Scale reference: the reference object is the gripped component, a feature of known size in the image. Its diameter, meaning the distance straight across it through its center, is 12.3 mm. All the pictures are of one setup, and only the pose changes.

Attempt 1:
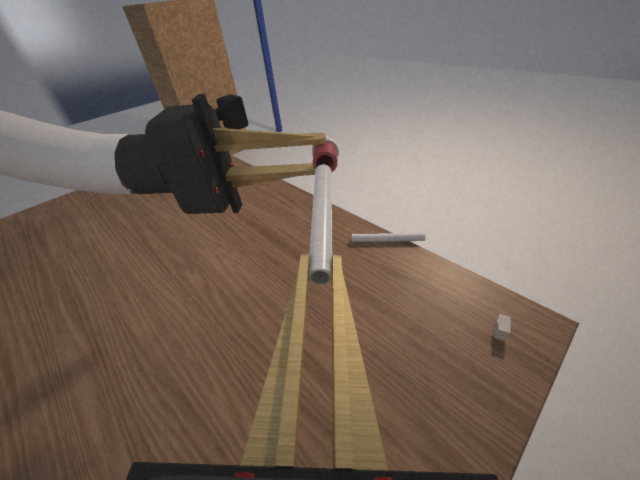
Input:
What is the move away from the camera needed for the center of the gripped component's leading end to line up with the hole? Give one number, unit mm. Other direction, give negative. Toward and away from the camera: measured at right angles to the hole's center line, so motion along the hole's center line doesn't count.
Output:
-1
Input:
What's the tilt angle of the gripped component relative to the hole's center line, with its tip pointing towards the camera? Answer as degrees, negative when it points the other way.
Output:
-1
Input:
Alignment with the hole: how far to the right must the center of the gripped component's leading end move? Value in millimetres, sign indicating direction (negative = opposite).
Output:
1
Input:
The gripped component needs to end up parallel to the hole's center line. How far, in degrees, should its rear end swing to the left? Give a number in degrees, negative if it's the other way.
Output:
0
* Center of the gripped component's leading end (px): (323, 171)
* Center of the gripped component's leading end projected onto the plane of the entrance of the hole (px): (323, 164)

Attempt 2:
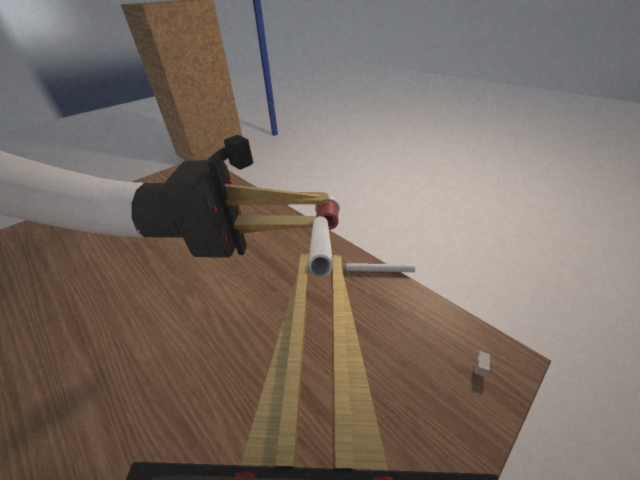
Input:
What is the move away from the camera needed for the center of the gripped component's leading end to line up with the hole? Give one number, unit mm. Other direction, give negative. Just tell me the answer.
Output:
6
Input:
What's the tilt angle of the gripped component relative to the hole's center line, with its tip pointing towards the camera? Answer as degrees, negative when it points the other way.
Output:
-28
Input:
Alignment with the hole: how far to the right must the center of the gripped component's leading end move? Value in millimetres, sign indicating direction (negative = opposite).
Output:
6
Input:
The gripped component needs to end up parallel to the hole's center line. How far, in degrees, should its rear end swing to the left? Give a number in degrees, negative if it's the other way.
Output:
1
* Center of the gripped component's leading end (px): (320, 223)
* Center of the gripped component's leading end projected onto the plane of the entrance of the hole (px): (320, 216)
